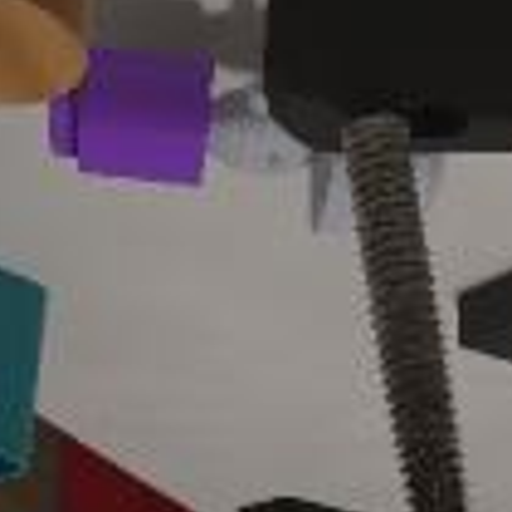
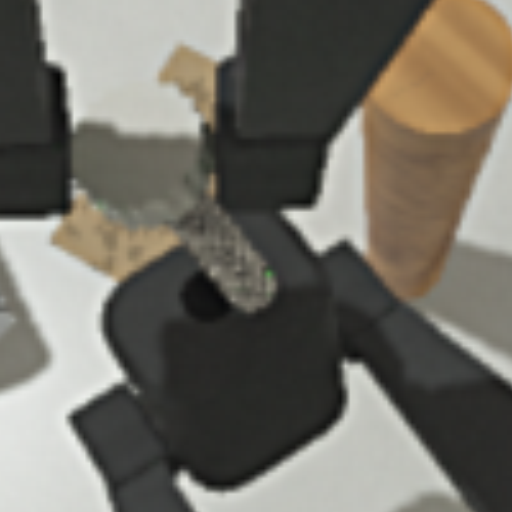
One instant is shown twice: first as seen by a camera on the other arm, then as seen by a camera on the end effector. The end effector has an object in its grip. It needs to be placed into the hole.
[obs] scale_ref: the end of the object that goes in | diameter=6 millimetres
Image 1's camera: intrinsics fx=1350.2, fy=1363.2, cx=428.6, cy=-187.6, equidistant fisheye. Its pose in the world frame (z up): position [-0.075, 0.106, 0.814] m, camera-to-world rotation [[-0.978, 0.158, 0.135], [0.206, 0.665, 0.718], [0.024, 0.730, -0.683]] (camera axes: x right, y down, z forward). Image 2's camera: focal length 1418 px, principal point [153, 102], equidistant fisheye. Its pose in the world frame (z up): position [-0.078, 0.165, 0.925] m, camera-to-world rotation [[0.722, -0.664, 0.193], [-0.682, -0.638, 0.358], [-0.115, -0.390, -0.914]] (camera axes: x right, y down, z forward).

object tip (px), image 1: [373, 126]
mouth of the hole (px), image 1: [430, 123]
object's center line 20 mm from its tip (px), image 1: [412, 353]
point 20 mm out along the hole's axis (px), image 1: [433, 343]
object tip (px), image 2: [253, 288]
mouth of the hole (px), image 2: [208, 295]
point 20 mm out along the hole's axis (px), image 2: [185, 230]
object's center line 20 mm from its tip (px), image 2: [203, 228]
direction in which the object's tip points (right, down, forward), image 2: [0.34, 0.45, 0.82]
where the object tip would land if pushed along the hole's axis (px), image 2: [254, 292]
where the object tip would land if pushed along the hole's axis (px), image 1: [373, 110]
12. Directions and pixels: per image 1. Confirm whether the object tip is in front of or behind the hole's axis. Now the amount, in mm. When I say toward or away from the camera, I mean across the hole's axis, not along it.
3.0 mm in front
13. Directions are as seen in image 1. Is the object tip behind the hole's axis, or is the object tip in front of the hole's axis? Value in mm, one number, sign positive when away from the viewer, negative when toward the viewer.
-3.0
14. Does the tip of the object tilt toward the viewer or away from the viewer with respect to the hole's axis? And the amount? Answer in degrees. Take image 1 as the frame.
5 degrees toward
